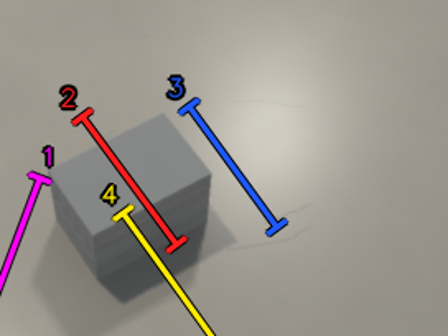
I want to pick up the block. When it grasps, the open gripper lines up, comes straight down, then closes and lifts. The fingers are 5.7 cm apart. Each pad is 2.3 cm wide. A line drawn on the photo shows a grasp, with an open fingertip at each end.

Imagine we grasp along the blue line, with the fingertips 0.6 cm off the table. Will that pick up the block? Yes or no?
No
